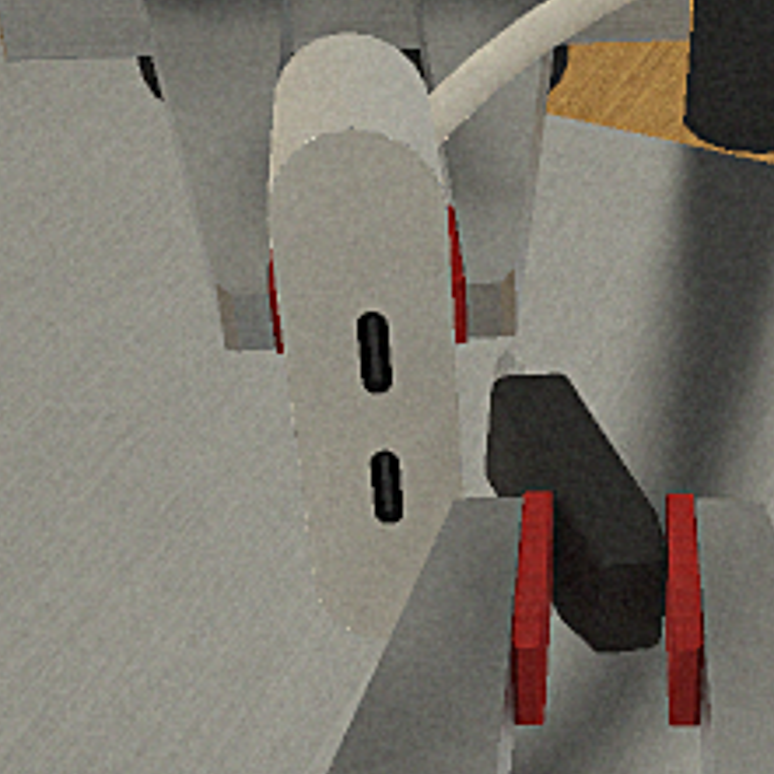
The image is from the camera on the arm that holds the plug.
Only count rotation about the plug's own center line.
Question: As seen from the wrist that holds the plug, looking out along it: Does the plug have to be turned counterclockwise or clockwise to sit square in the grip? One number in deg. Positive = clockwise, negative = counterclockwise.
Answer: -7
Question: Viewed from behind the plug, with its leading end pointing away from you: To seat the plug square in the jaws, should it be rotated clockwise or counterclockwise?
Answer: counterclockwise
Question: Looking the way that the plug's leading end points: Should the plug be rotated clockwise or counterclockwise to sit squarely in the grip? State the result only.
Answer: counterclockwise
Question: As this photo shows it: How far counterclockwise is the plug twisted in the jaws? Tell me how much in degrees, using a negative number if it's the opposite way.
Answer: -7
